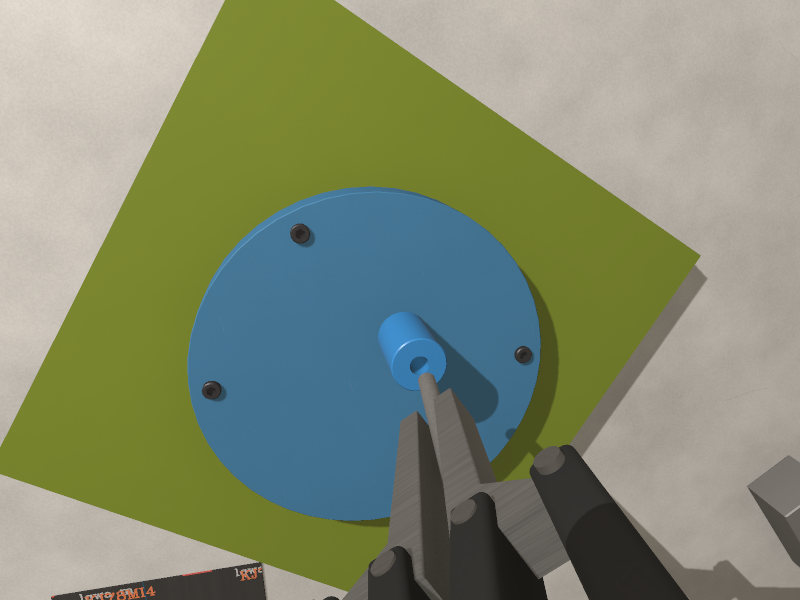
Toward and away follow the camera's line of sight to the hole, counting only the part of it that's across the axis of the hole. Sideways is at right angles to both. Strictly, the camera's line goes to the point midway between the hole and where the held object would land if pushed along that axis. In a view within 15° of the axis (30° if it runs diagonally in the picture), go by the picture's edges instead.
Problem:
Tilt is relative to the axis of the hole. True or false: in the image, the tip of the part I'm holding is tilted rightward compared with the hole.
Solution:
True
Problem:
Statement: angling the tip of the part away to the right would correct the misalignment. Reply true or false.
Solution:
false
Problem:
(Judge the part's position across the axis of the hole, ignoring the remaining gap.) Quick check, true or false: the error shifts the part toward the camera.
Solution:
True
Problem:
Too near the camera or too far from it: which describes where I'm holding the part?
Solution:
Too near the camera.
